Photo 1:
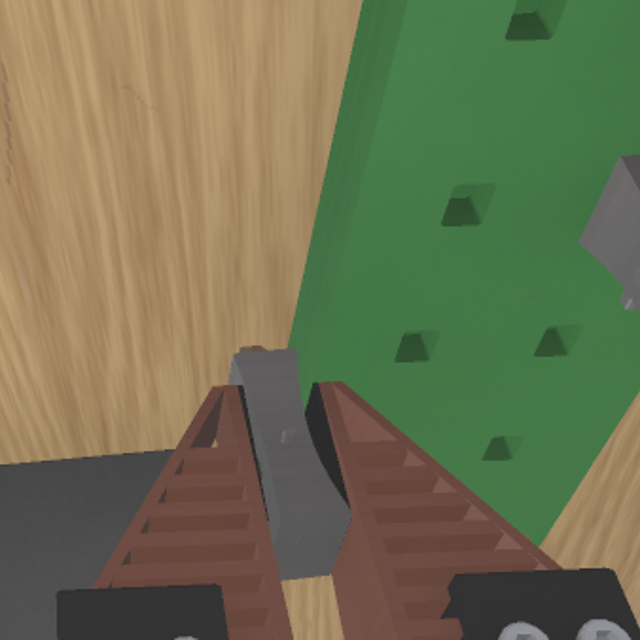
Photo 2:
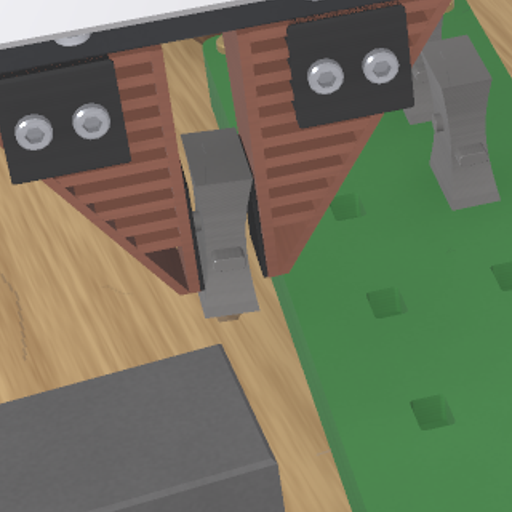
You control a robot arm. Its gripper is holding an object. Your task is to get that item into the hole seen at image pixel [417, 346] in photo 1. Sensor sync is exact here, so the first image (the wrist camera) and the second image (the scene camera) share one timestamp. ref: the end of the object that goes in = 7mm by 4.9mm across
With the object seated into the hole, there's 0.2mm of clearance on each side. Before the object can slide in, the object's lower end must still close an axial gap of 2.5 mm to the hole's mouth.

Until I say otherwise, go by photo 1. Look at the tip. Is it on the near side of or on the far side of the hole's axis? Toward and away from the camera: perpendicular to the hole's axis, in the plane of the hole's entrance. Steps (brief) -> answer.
Photo 1: tip at x=248, y=355, hole at x=417, y=346
Photo 2: tip at x=226, y=313, hole at x=386, y=302
Let g be the gap along the axis, d the offset away from photo 1's camera, and s the offset to the right in photo 1
s ≈ -22.9 mm
In photo 1 it looks -5.0 mm out along the axis: 0.83 g + 0.56 d + 0.05 s = -5.0
In photo 2 it looks 1.1 mm out along the axis: 0.8 g - 0.52 d + 0.28 s = 1.1
Solving: g = 2.5 mm, d = -10.6 mm
So: Near side

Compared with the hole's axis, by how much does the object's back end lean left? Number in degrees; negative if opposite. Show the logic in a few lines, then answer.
Tip at x=248, y=355
20 mm back along its center line: x=287, y=483
If it were straight, that would be at x=274, y=485
The difference has a component of 12.0 px right
At about 8.03 px/mm, that's 12.0 / 8.03 = 1.5 mm
Its back end leans asin(1.5 / 20) = 4° that way, so its tip points left
So: -4

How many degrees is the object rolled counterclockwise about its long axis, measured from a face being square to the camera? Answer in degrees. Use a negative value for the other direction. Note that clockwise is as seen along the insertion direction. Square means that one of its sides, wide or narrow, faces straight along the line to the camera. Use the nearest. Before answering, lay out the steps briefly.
Across its tip, its midline runs from x=238, y=356 to x=259, y=354
Square to the camera, that would run from x=238, y=358 to x=259, y=352
So it's rolled about 17° clockwise
So: -17

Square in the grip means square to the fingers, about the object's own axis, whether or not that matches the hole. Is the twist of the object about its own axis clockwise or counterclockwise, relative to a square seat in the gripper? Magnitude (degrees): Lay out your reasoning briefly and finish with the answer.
Across its tip, its midline runs from x=238, y=356 to x=259, y=354
Square in the fingers, that would run from x=238, y=356 to x=259, y=354
So it's rolled about 0°
So: 0°

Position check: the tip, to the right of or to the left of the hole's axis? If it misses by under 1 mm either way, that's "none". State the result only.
Left

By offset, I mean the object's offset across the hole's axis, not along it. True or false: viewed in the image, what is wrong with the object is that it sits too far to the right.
False

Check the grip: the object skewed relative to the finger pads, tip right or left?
Left
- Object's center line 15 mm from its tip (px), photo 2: x=220, y=233
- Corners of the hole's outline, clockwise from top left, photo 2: x=365, y=293, x=397, y=286, x=408, y=312, x=375, y=319
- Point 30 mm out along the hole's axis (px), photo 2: x=369, y=142
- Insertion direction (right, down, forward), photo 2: [0.08, 0.82, 0.57]
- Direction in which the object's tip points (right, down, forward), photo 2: [0.00, 0.84, 0.55]
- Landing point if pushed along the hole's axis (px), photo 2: x=228, y=325
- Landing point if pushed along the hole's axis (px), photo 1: x=246, y=341

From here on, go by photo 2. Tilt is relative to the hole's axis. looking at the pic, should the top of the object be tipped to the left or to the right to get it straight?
left

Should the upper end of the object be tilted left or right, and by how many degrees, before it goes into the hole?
Left, 4 degrees
